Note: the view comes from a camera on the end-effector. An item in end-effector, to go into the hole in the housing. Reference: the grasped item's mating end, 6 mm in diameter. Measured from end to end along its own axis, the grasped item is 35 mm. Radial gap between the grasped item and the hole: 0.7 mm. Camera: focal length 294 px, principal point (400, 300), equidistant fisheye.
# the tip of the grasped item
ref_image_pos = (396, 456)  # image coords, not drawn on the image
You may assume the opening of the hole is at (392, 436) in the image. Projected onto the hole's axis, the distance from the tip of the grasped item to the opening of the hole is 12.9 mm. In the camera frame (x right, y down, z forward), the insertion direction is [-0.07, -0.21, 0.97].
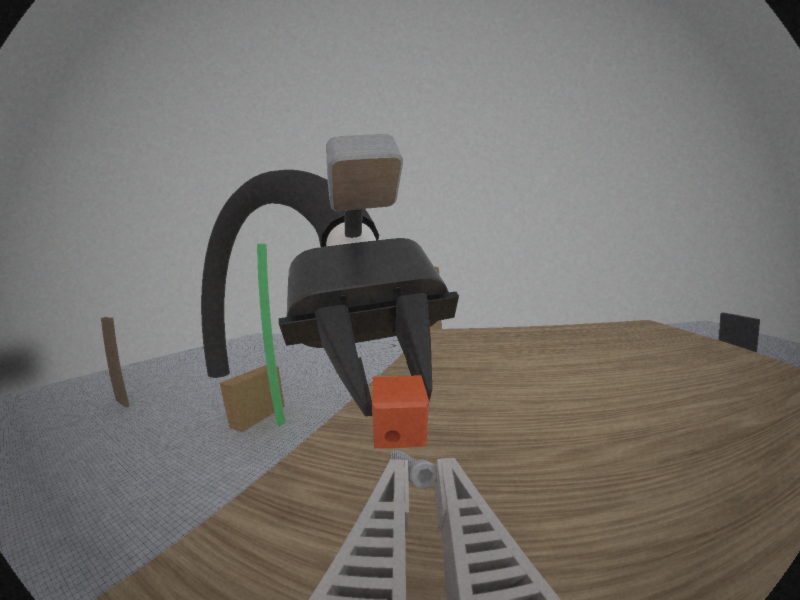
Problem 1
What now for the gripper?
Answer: Tilt the item's tail end 13° left and 31° to the far side, pivoting on its tip. Move the item 1 mm left and 1 mm to the near side. Then slide it straight in.
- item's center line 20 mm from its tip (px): (410, 466)
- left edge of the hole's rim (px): (384, 437)
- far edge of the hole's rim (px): (393, 442)
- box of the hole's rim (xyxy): [384, 430, 400, 442]
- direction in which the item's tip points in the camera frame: [-0.25, 0.32, 0.91]
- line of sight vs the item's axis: 18°
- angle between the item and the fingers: 44°
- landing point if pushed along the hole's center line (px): (395, 437)
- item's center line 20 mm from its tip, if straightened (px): (400, 490)
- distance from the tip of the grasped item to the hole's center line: 1 mm
